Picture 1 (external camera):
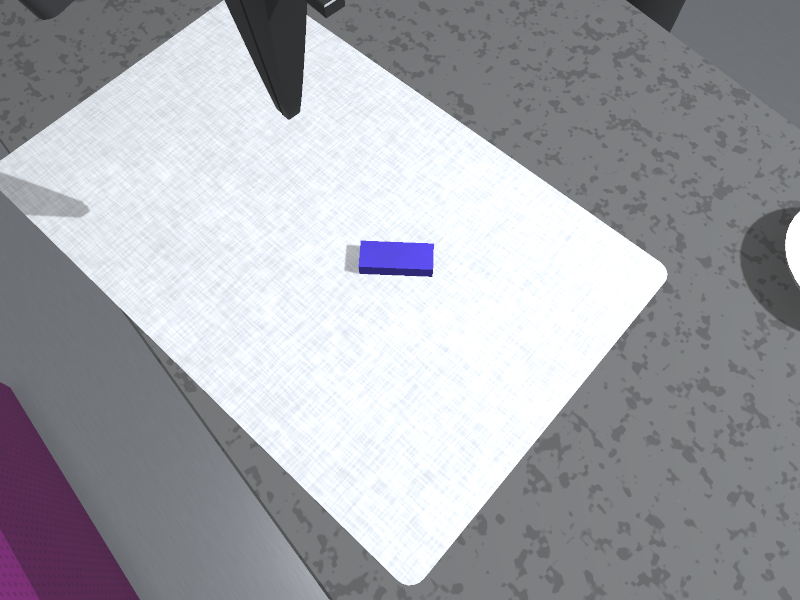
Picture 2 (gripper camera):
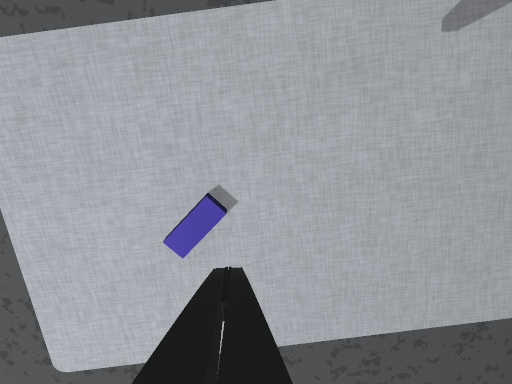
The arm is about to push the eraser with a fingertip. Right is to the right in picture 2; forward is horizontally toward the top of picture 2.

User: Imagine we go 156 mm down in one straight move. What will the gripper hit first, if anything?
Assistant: Nothing
